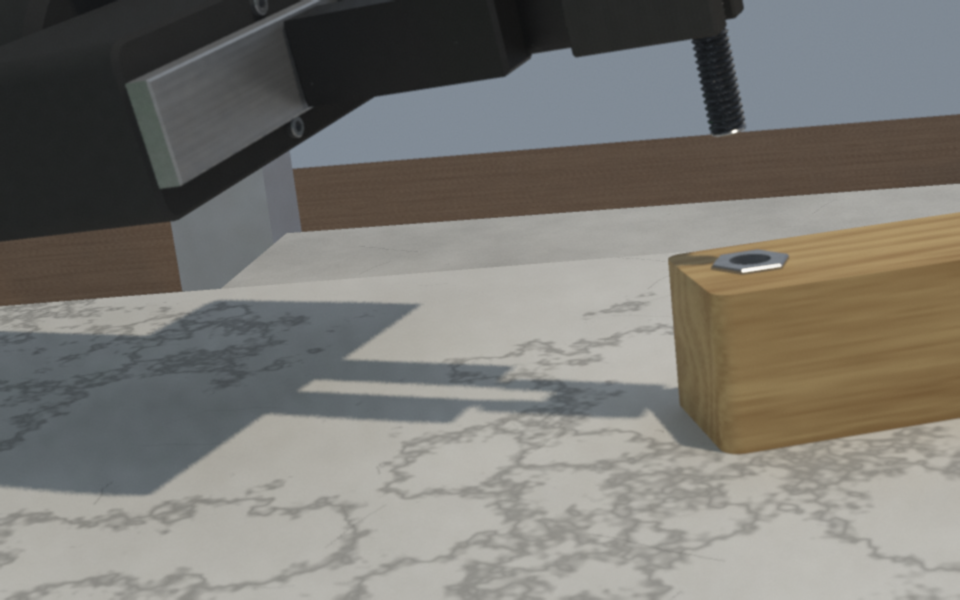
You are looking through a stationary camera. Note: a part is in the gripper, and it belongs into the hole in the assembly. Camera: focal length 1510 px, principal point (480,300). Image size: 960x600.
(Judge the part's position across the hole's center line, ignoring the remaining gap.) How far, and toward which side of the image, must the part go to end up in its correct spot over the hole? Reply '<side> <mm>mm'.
right 2.7mm
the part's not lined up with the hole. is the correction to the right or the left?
to the right
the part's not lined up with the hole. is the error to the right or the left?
to the left
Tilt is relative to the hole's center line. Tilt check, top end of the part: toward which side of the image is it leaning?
Left
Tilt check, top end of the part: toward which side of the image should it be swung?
Right
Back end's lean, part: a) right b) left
b
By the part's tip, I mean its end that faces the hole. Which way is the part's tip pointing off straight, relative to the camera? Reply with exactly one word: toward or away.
away
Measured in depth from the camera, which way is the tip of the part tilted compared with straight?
Away from the camera
